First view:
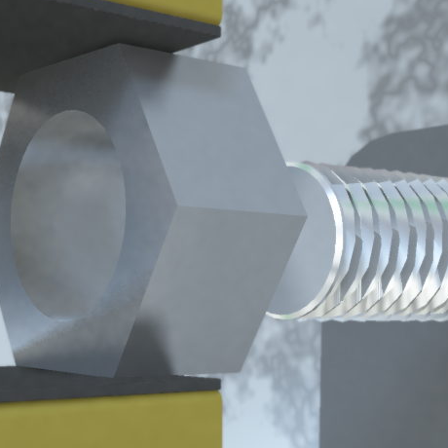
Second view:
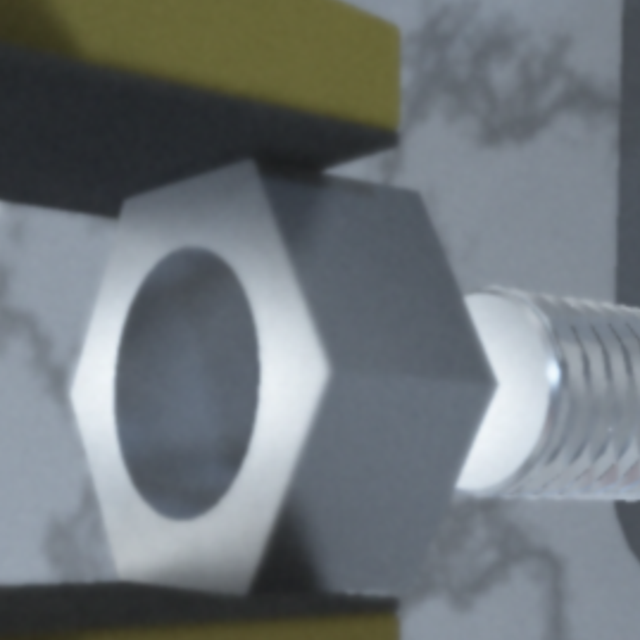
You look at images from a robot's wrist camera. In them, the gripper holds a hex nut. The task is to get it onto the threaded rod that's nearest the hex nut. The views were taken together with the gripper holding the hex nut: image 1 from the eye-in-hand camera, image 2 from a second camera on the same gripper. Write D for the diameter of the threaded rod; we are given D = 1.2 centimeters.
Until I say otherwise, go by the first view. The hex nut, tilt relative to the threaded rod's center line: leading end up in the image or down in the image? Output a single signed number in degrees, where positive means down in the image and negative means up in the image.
0
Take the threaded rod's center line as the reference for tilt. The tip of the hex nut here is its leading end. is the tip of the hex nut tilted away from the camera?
yes
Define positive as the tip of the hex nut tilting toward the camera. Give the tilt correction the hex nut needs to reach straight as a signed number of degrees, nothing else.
2
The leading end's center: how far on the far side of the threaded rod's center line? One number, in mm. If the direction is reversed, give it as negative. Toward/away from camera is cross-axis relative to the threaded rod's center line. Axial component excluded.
-0.5
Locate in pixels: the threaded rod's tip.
(281, 240)
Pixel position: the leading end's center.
(189, 225)
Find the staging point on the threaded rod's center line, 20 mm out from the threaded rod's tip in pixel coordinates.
(43, 227)
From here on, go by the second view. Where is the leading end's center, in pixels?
(347, 395)
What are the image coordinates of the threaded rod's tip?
(472, 391)
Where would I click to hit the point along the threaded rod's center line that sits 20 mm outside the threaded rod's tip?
(176, 367)
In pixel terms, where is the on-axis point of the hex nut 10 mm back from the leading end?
(184, 384)
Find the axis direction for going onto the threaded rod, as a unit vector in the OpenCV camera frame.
[0.78, 0.00, 0.62]
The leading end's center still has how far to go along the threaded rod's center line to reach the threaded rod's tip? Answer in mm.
8.9 mm
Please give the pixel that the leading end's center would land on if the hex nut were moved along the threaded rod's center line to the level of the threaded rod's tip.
(465, 404)
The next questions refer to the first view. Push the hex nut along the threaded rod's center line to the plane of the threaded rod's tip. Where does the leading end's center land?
(286, 230)
